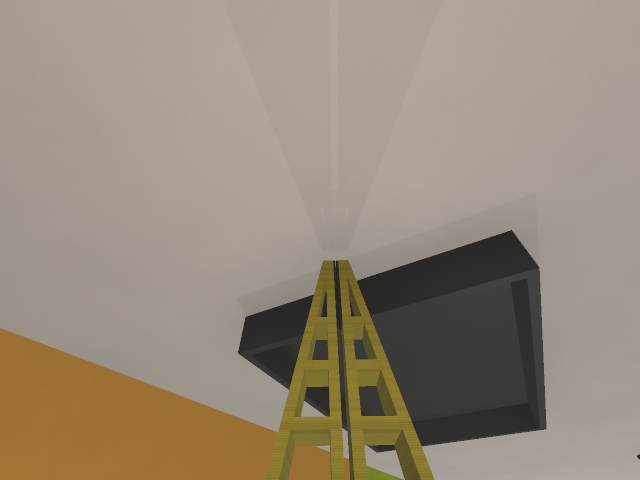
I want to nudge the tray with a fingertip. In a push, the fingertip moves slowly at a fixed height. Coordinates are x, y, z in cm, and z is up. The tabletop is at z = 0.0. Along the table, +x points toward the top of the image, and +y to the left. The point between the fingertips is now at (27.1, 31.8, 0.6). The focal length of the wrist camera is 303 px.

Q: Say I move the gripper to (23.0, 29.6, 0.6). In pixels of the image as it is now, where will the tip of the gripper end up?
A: (376, 322)

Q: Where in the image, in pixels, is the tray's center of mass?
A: (417, 374)

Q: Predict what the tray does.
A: It slides along with almost no turn.

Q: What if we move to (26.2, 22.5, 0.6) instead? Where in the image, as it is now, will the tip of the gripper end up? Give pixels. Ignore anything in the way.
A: (554, 280)

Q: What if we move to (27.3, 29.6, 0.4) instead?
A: (388, 257)

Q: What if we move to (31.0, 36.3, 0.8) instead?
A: (193, 184)
